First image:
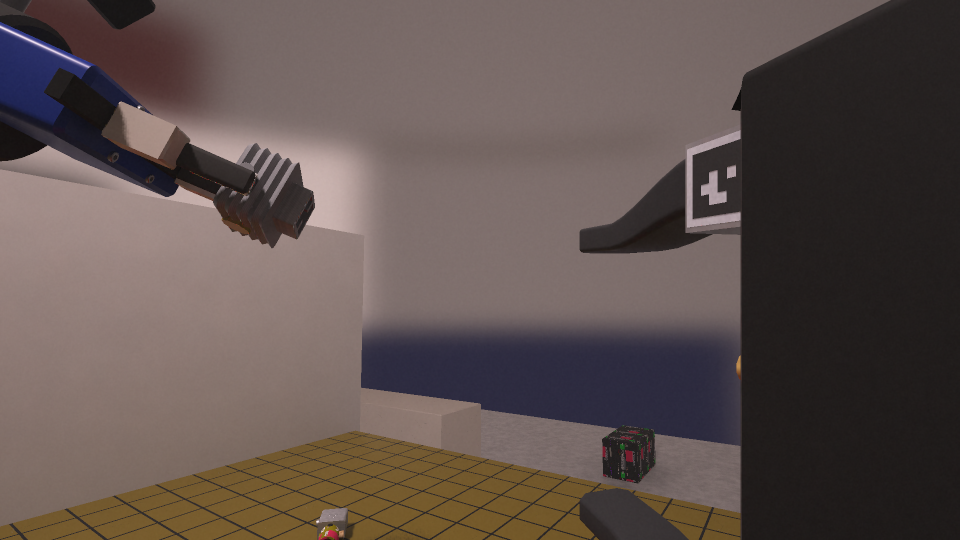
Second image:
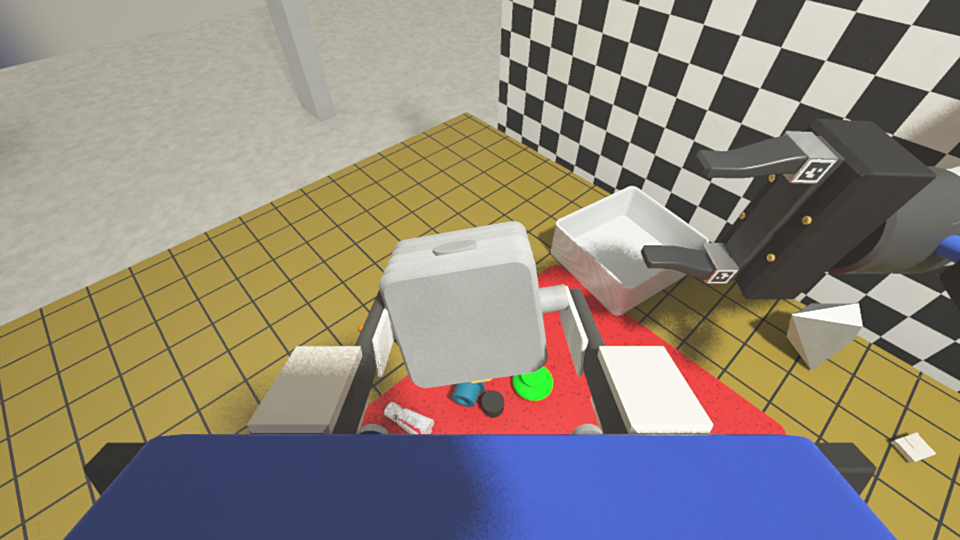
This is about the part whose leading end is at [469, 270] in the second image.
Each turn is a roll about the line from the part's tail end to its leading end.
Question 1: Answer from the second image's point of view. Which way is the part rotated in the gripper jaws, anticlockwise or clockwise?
anticlockwise
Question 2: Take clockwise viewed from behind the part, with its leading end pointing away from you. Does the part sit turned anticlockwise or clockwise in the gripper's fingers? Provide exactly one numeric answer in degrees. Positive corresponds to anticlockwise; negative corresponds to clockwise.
10
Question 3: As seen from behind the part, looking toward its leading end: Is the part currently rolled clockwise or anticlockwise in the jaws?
anticlockwise
